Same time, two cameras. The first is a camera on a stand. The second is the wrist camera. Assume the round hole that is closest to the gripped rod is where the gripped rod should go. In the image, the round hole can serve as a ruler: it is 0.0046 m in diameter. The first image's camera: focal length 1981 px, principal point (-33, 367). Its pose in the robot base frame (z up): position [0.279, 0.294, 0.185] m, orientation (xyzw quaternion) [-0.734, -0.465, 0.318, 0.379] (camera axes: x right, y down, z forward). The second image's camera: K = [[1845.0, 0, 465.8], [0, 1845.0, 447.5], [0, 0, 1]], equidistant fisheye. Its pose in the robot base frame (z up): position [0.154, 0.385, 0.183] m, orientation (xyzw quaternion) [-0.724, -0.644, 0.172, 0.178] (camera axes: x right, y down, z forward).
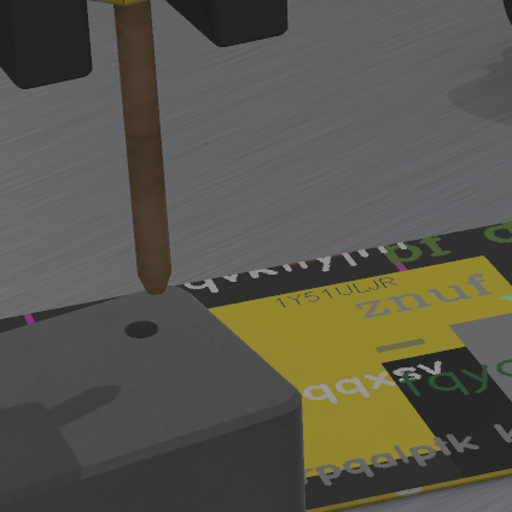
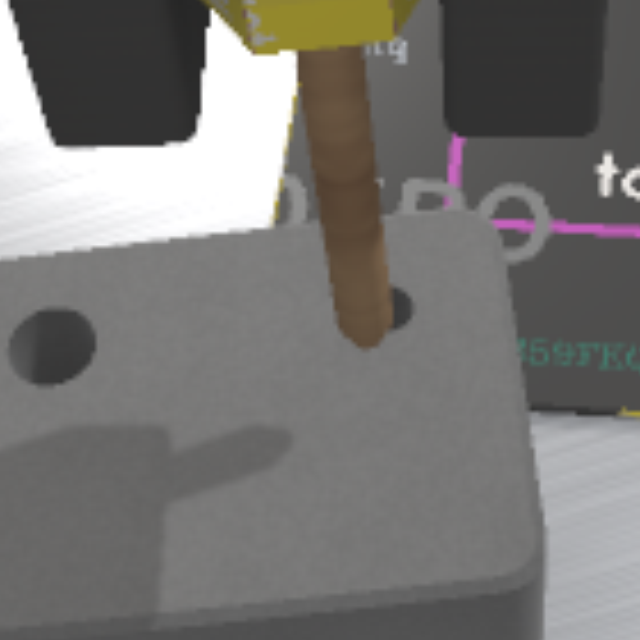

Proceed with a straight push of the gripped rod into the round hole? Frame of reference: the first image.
No. Move the gripped rod 2.3 mm left and 9.4 mm farther from the camera. Then guide it straight in.
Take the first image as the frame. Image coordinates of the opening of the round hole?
(141, 329)
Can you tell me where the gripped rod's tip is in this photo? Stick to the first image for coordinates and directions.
(156, 290)
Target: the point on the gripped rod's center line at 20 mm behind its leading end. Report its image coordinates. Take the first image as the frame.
(144, 147)
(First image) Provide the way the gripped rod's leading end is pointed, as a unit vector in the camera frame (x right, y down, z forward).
[0.12, 0.85, 0.51]
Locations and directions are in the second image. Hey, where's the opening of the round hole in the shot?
(386, 308)
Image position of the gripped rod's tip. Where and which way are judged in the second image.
(367, 336)
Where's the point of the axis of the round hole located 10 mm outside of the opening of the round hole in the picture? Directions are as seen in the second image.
(379, 241)
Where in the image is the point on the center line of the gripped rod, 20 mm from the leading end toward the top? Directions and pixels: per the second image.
(345, 180)
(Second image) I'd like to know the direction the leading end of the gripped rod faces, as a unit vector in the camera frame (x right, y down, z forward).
[0.03, 0.48, 0.88]
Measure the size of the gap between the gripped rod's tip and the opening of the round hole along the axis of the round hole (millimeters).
11.0
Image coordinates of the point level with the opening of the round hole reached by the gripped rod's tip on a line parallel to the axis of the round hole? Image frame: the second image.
(376, 407)
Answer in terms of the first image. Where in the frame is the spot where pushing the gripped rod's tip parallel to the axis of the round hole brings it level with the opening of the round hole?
(161, 364)
